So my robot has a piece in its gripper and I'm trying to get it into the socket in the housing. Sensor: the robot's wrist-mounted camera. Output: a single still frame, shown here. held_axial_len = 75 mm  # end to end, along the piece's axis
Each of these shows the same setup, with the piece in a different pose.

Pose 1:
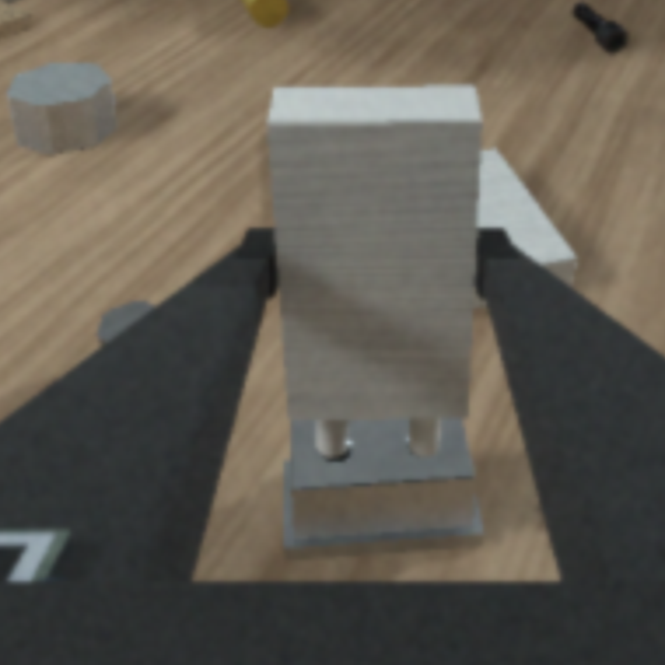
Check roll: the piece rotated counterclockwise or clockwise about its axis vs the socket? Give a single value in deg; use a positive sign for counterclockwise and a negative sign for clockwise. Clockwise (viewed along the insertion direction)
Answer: -5

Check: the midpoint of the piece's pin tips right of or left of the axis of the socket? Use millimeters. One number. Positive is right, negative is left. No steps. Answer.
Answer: 0

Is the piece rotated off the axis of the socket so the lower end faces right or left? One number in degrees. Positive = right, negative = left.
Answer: +1

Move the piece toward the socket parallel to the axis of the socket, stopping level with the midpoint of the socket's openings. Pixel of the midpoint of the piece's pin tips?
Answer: [378, 477]

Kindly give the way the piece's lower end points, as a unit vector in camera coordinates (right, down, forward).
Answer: [0.01, 0.88, 0.48]

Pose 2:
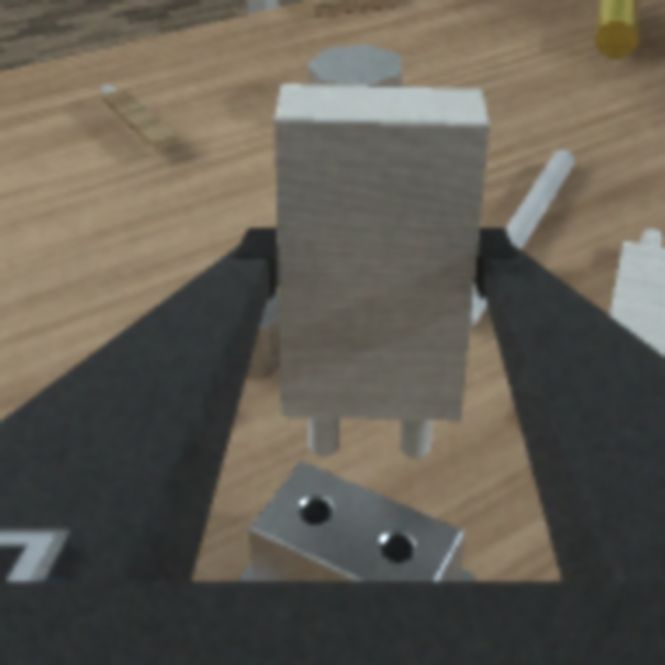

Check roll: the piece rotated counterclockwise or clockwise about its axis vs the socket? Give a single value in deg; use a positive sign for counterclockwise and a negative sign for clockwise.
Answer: +28

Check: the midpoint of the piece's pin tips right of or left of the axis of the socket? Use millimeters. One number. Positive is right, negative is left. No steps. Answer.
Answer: +3

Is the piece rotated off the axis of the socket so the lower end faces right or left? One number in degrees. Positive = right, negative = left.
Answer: -2

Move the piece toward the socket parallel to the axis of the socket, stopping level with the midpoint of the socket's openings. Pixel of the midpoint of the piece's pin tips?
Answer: [369, 485]

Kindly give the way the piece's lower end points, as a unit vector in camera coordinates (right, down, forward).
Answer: [-0.03, 0.88, 0.48]

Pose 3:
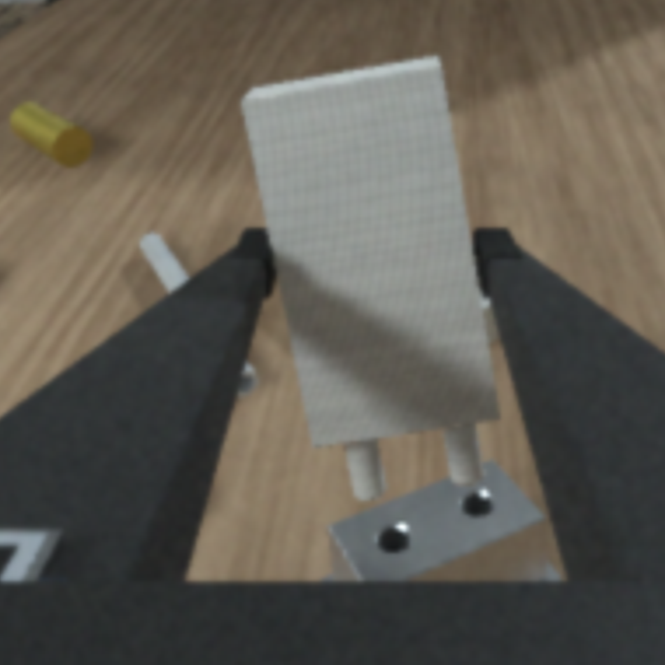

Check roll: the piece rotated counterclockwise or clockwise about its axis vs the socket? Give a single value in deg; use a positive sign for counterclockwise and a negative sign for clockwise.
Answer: -26

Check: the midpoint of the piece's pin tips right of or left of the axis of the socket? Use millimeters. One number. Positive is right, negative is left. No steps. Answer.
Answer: -3

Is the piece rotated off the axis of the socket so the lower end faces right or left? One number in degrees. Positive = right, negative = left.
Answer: +6

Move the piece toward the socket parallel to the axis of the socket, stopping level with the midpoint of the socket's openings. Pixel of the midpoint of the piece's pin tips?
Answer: [422, 535]

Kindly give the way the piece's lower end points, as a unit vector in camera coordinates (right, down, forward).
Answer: [0.18, 0.97, 0.17]

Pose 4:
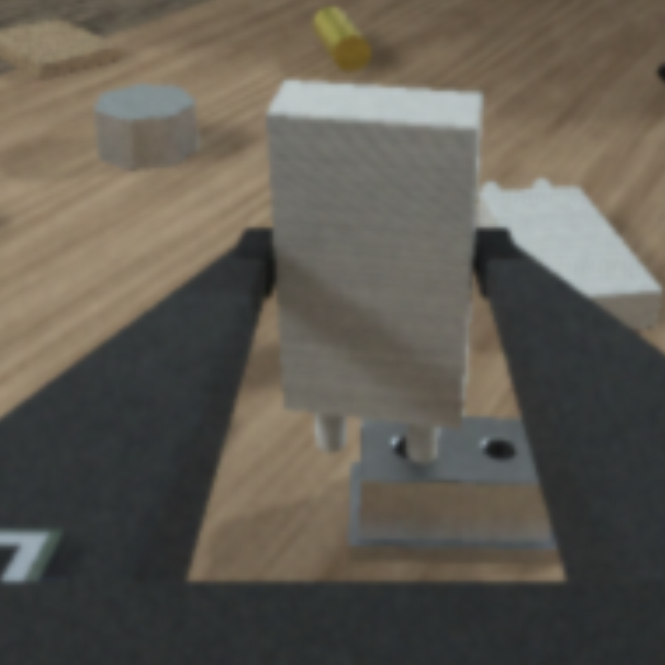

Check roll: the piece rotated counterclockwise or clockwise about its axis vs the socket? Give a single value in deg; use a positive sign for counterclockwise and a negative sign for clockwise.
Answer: -9

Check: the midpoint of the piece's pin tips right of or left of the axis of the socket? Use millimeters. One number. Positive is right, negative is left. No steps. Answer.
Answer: -15

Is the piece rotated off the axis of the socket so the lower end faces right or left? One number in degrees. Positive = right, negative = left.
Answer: +1

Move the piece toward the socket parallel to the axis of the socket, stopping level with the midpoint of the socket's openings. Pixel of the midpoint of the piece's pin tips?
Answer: [376, 451]

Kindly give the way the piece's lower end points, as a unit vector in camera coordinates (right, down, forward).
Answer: [0.00, 0.88, 0.47]

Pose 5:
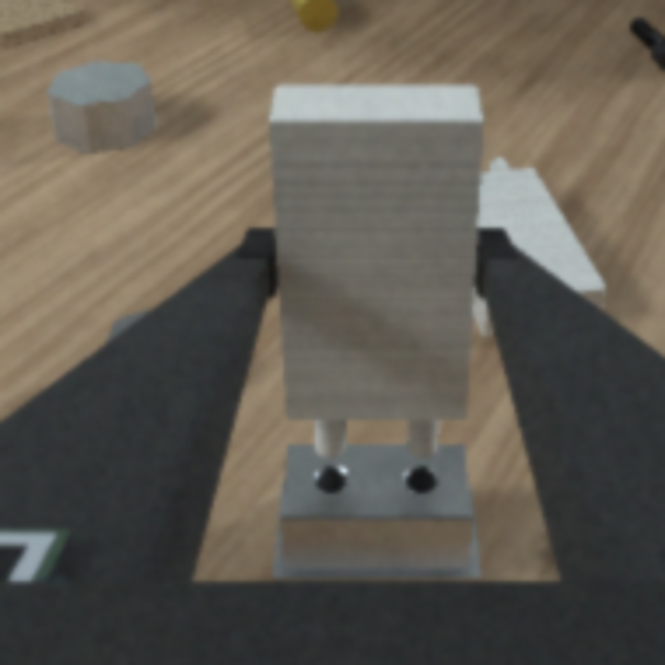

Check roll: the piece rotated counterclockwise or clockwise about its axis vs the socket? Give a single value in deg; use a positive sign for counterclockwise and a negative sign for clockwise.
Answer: 0

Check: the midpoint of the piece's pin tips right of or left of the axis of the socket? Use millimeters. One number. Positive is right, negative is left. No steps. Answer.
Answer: 0

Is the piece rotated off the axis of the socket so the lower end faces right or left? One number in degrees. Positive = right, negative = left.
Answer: 0

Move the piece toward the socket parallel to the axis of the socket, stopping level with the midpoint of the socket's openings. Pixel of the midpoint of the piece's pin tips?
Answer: [376, 479]

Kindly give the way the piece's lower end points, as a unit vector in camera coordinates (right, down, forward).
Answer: [0.00, 0.88, 0.47]

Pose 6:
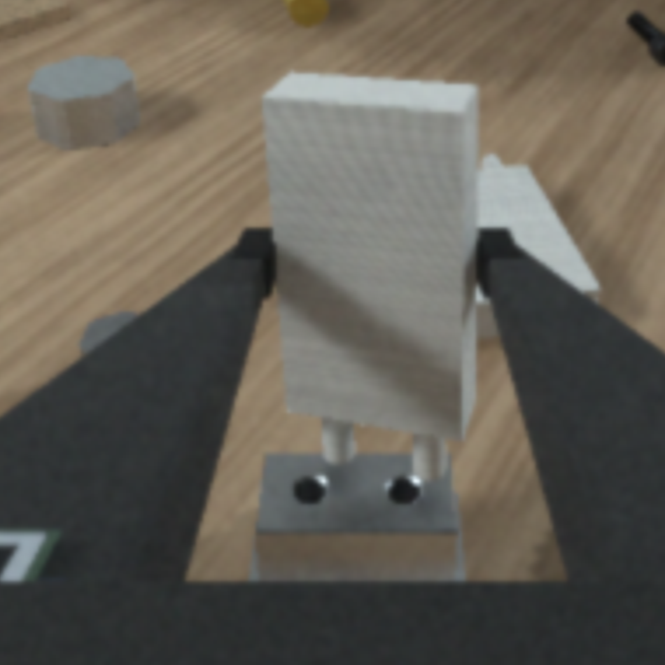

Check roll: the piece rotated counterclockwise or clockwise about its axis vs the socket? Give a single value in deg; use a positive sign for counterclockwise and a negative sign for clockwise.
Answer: -16

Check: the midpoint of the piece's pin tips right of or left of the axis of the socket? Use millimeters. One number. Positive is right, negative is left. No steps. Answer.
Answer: +5

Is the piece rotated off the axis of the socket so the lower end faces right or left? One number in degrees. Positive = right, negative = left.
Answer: +2

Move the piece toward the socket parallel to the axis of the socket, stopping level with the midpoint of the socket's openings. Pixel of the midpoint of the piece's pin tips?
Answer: [383, 478]

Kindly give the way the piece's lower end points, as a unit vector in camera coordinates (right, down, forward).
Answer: [0.03, 0.93, 0.37]
